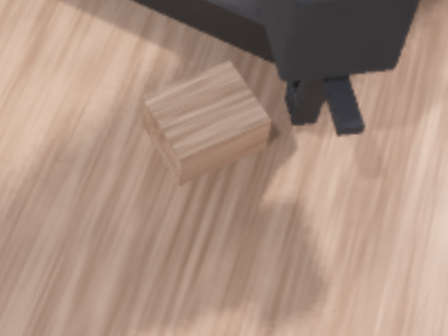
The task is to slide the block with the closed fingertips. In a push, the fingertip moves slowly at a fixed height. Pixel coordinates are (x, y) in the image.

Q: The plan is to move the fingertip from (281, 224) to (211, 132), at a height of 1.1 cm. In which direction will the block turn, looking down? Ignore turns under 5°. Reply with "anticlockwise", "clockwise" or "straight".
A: straight
